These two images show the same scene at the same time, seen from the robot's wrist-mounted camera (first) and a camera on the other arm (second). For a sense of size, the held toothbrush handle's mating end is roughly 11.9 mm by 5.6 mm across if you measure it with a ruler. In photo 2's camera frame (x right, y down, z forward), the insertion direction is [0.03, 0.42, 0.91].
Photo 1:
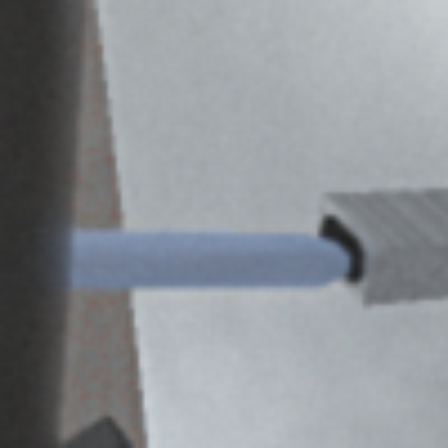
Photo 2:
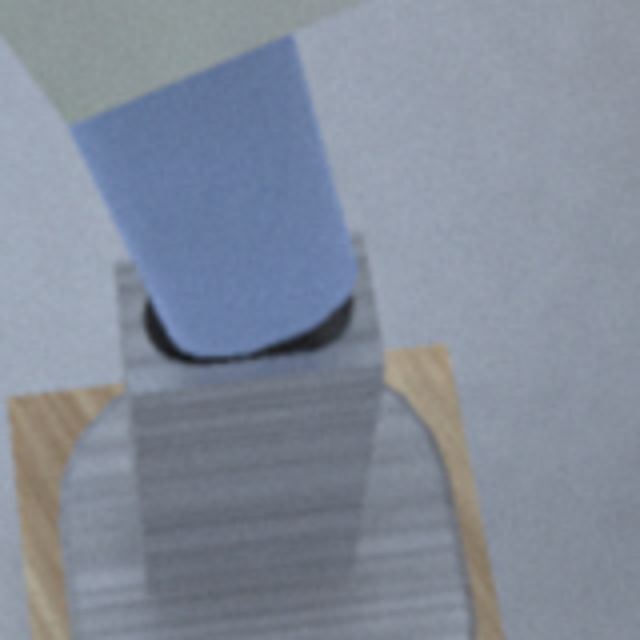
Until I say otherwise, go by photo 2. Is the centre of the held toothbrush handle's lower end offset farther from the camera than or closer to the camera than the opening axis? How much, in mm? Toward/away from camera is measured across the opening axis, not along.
closer, 0.8 mm
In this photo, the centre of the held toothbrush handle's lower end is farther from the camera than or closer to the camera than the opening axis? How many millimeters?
closer, 0.8 mm
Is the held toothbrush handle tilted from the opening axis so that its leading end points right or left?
right
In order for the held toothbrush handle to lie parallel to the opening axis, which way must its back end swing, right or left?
right
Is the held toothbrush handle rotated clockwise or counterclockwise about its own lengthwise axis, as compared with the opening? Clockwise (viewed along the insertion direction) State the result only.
counterclockwise
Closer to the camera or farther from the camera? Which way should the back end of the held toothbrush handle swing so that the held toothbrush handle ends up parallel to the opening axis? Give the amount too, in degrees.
farther, 4°
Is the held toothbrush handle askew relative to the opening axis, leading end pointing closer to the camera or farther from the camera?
farther
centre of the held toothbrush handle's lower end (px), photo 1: (339, 259)
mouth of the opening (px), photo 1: (341, 248)
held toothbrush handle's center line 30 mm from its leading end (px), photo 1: (129, 259)
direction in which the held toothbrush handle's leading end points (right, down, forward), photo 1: [0.99, 0.01, 0.13]
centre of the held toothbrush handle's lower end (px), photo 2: (270, 317)
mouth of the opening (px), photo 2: (248, 310)
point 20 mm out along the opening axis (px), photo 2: (252, 147)
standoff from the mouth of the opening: 0.8 mm
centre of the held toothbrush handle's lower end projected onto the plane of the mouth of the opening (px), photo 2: (269, 322)
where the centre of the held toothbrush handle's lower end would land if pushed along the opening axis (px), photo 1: (344, 259)
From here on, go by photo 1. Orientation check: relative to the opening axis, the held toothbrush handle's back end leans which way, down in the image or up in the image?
up
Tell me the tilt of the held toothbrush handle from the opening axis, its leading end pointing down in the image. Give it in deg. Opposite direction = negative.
4
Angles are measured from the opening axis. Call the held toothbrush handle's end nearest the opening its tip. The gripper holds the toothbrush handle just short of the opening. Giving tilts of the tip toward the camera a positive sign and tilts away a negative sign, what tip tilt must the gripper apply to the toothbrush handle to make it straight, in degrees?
-9°
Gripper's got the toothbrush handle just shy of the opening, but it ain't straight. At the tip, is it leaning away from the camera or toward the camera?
Toward
